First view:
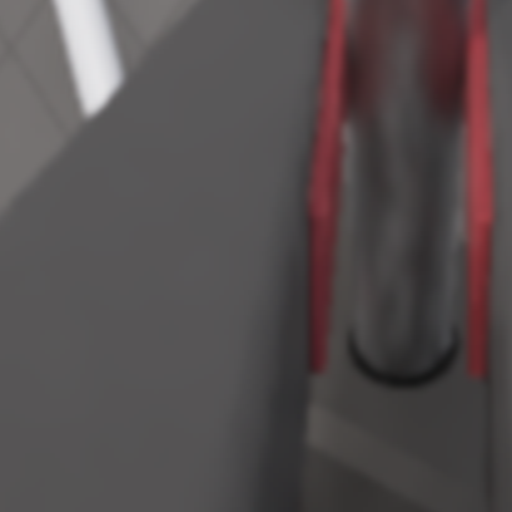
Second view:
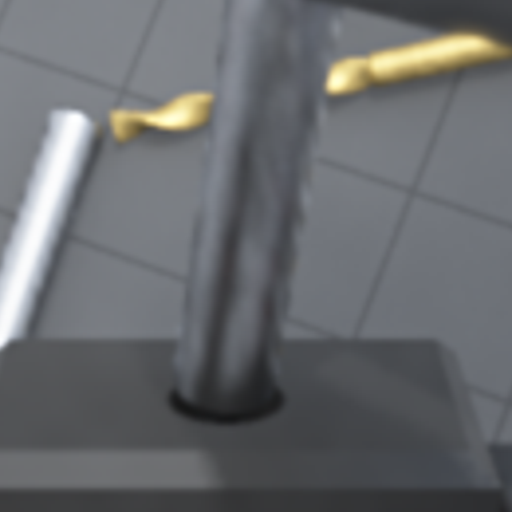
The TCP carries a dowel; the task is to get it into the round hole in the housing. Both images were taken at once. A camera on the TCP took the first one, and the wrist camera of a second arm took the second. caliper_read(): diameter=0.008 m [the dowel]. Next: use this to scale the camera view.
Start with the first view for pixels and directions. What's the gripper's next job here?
Swing the dowel's back end 15° further from the camera, pivoting on its tip. Then push it straight in.
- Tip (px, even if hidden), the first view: (402, 331)
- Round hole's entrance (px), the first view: (403, 342)
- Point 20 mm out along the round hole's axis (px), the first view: (406, 182)
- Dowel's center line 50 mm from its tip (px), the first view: (407, 17)
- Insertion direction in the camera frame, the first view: [-0.03, 0.80, 0.60]
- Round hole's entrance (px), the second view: (226, 399)
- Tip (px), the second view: (223, 386)
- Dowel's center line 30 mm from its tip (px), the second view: (278, 41)
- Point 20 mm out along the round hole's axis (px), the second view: (226, 156)
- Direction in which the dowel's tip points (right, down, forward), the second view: [-0.13, 0.82, 0.56]
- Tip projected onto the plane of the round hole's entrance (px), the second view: (223, 397)
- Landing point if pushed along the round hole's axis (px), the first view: (402, 339)
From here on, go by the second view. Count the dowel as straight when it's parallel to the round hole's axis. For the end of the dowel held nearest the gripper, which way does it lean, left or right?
right
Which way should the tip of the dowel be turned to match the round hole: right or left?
Right
